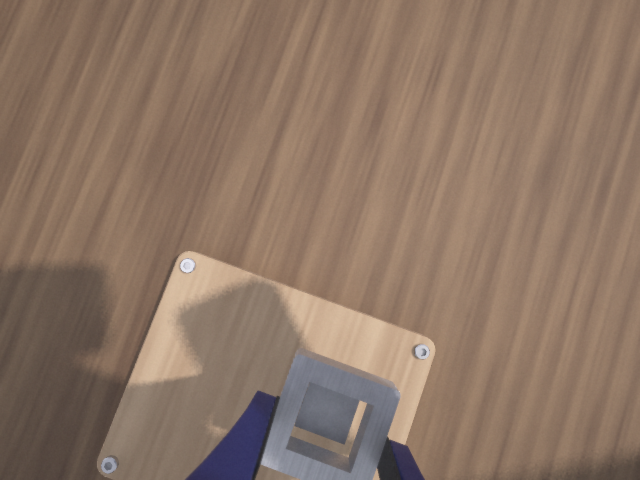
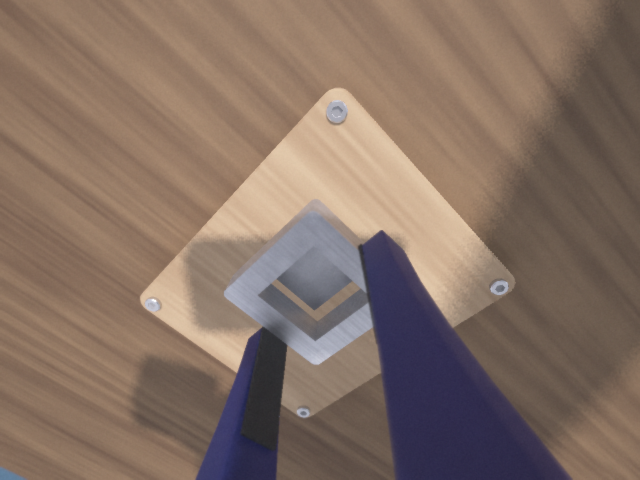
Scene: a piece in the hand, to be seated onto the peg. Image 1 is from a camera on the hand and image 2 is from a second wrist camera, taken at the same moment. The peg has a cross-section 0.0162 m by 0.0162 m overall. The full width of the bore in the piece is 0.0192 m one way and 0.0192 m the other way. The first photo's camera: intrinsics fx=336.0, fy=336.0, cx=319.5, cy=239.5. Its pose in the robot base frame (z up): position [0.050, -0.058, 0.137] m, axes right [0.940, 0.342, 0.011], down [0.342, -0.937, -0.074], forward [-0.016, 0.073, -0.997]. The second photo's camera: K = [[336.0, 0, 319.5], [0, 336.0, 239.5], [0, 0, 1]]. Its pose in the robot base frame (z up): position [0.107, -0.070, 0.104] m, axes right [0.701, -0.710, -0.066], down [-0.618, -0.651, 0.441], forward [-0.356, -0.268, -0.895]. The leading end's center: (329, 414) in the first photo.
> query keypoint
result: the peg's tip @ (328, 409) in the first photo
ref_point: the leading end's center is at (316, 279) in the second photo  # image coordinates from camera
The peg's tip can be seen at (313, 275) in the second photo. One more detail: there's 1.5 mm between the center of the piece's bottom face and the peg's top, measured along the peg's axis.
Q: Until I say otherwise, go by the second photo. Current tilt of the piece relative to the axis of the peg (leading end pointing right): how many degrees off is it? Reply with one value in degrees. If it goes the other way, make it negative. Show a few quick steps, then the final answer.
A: Leading end at (316, 279)
10 mm back along its center line: (313, 303)
If it were straight, that would be at (313, 303)
The difference has a component of 0.1 px right
At about 4.38 px/mm, that's 0.1 / 4.38 = 0.0 mm
Its rear end leans asin(0.0 / 10) = 0° that way
So: 0
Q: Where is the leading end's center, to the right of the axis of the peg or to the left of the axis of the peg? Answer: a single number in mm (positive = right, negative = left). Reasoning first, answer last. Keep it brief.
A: Leading end at (316, 279), peg at (313, 275)
Gap along the axis ≈ 1.5 mm
Pushed straight on, it lands at (317, 276)
Its miss has a component of 3.7 px right
Scale that way ≈ 3.87 px/mm
Offset = 3.7 / 3.87 = 1.0 mm
So: 1.0
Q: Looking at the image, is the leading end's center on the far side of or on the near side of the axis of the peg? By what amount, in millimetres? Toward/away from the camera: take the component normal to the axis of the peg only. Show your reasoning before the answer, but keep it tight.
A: The second photo: leading end at (316, 279), peg at (313, 275)
The first photo: leading end at (329, 414), peg at (328, 409)
Let g be the gap along the axis, d the offset away from the second photo's camera, and s the offset to the right in the second photo
s ≈ 0.9 mm
In the second photo it looks 0.9 mm out along the axis: 0.54 g + 0.84 d - 0.01 s = 0.9
In the first photo it looks 0.0 mm across the axis (right is positive): -0.98 d + 0.22 s = 0.0
Solving: g = 1.4 mm, d = 0.2 mm
So: 0.2 mm to the far side
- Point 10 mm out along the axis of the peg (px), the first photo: (329, 425)
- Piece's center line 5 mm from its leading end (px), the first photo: (329, 422)
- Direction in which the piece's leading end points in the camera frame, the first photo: [-0.01, 0.07, 1.00]
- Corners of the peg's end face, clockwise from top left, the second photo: (270, 273), (313, 235), (358, 276), (314, 310)
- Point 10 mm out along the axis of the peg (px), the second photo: (310, 298)
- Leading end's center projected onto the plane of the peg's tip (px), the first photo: (328, 412)
